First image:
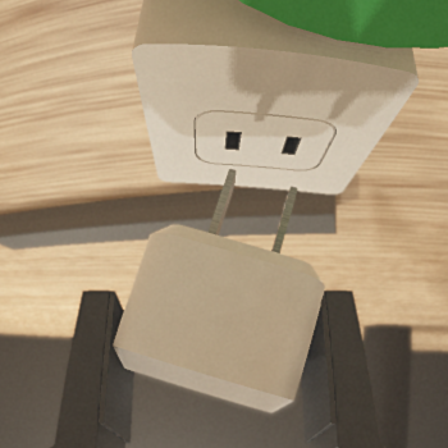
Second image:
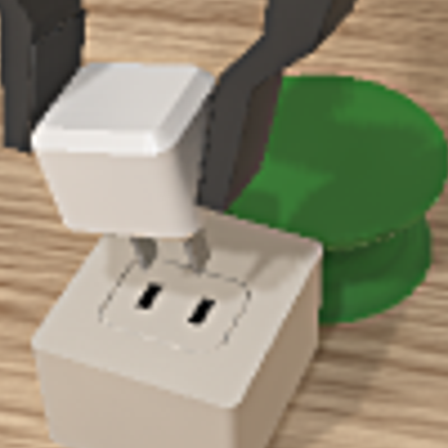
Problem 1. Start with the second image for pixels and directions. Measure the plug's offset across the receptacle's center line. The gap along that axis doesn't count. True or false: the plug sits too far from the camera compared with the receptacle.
True

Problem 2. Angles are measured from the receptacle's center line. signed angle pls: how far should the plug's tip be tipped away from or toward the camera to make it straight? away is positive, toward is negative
+6°

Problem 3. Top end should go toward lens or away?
toward

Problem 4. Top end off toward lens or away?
away

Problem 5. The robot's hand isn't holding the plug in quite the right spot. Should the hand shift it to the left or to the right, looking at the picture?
It should shift it to the left.

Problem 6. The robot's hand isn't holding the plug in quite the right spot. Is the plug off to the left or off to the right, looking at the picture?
It's off to the right.

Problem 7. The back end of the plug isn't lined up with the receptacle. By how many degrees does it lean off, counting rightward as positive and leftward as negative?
-12°

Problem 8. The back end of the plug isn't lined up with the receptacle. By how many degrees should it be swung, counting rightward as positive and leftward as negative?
+12°

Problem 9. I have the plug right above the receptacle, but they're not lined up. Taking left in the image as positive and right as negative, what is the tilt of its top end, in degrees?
12°
